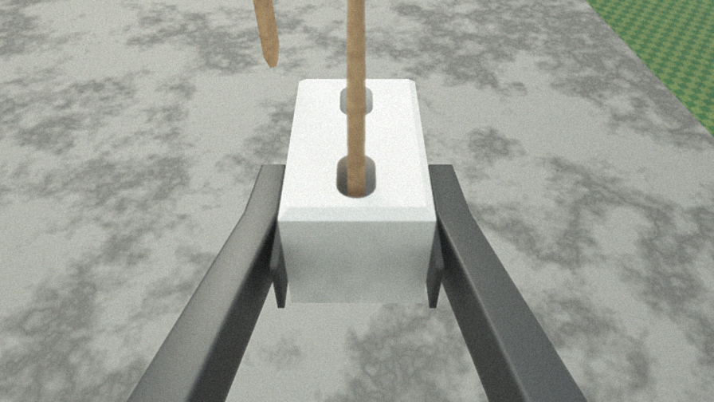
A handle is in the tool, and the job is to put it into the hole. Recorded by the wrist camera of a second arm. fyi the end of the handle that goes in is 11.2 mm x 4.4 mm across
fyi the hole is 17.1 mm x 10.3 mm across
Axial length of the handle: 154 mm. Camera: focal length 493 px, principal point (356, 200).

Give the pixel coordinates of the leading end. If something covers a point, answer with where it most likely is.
(273, 62)

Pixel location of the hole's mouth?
(356, 100)

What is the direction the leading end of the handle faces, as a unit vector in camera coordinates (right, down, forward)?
[0.04, 0.70, 0.71]

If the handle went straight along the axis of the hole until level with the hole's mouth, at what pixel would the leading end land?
(274, 67)

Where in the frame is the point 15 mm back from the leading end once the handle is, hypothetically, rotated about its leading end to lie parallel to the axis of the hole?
(267, 17)

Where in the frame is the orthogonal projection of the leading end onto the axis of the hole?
(356, 94)

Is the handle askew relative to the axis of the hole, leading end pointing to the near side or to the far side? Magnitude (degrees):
0 degrees

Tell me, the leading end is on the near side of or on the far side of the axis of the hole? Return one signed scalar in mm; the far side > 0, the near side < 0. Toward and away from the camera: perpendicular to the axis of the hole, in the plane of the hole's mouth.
21.9

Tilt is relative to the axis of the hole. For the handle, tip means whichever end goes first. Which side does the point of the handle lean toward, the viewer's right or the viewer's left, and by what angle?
The viewer's right, 2°

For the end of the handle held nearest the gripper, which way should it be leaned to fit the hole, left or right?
right
